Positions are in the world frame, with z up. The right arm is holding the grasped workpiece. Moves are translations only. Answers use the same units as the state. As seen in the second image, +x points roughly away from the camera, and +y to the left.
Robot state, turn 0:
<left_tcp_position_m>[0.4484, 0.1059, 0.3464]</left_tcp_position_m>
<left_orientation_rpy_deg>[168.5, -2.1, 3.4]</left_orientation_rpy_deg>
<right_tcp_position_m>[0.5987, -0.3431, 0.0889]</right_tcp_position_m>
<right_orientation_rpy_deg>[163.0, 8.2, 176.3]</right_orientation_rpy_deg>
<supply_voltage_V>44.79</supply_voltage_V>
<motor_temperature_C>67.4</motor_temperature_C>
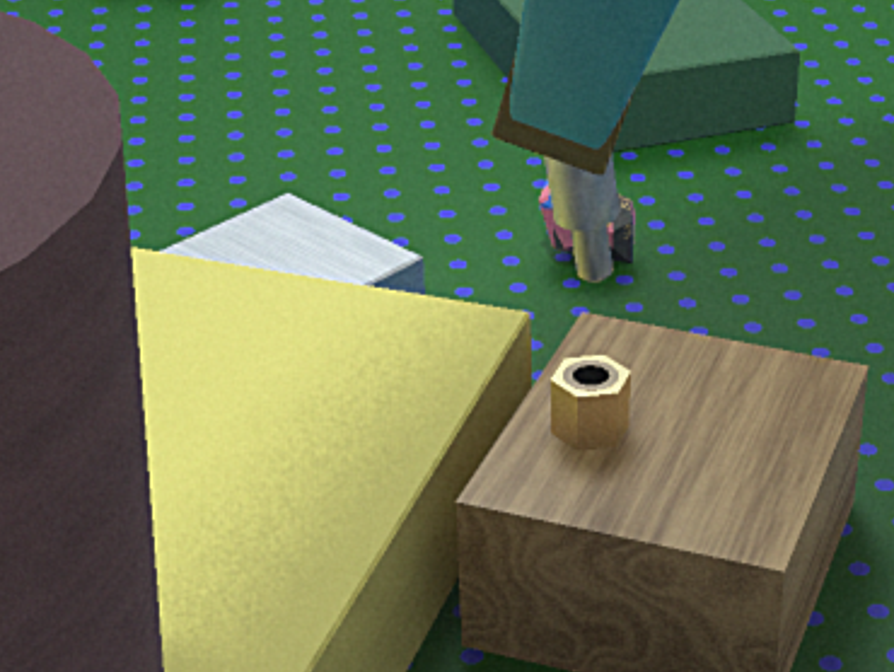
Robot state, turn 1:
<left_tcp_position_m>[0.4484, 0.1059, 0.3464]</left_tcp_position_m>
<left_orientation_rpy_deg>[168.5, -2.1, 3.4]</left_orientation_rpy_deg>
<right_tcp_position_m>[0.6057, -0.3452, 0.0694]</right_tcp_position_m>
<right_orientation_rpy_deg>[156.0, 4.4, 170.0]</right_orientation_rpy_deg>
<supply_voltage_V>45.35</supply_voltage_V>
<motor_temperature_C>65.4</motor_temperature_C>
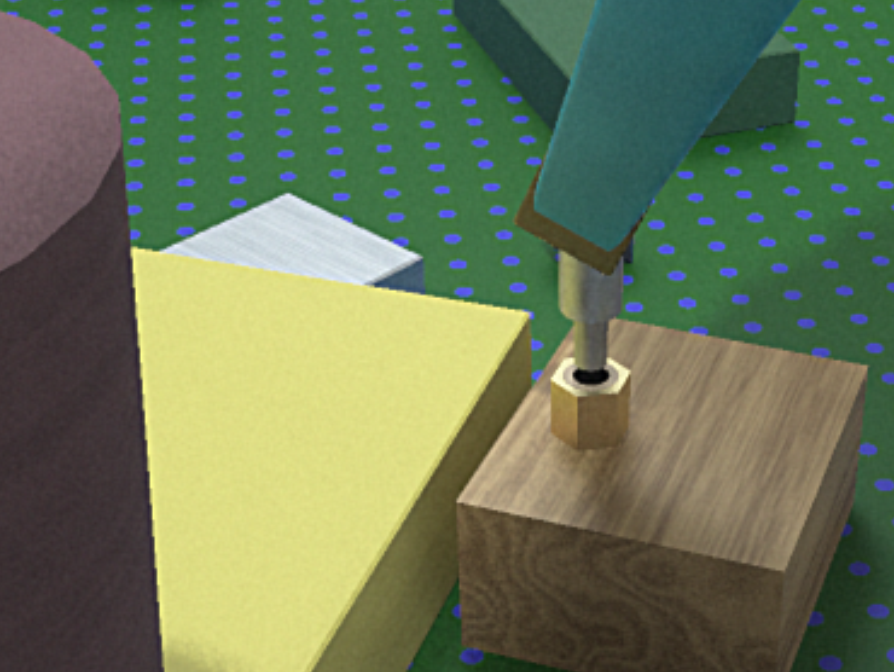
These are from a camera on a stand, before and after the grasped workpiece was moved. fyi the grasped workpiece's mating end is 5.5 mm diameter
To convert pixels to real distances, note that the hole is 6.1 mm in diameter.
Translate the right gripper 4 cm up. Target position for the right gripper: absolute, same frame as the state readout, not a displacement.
[0.6057, -0.3452, 0.1094]
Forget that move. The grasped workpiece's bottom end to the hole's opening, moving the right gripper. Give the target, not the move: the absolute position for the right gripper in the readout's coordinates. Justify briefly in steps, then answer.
Now at [0.6057, -0.3452, 0.0694]
Move by [0.0002, 0.0000, -0.0021]
x: 0.6057 + 0.0002 = 0.6059
y: -0.3452 + 0.0000 = -0.3452
z: 0.0694 - 0.0021 = 0.0673
So: [0.6059, -0.3452, 0.0673]
